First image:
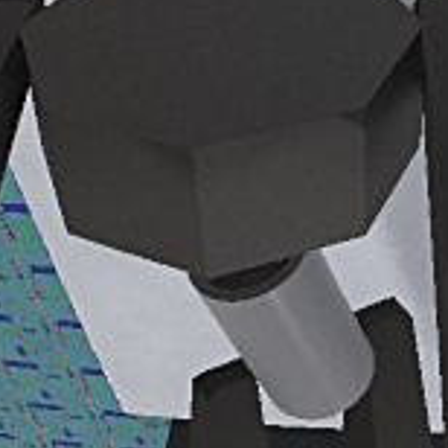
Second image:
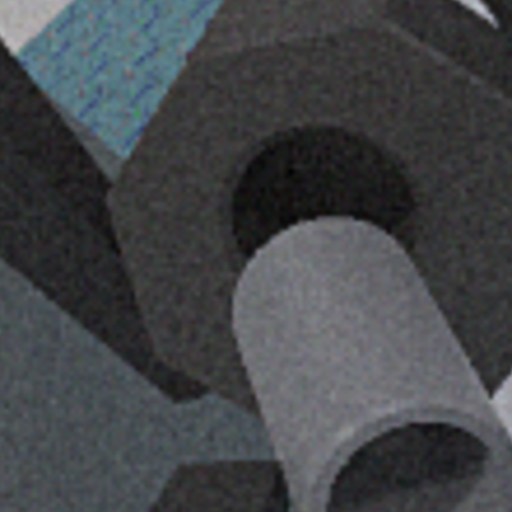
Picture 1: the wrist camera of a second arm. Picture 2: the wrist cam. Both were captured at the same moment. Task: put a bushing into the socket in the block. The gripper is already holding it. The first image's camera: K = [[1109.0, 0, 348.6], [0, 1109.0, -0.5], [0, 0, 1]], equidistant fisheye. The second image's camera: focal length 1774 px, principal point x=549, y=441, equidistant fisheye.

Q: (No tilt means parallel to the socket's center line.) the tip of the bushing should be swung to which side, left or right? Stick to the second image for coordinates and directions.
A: right

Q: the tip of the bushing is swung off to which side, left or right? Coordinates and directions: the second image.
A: left

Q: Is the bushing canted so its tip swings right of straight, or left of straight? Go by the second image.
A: Left

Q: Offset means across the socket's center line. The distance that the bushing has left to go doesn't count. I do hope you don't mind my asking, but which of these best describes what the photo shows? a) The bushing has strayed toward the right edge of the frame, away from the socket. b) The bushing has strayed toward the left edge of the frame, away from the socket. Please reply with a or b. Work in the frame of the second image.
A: a

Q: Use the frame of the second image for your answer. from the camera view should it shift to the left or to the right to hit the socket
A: to the left

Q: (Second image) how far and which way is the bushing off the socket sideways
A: 2 mm right
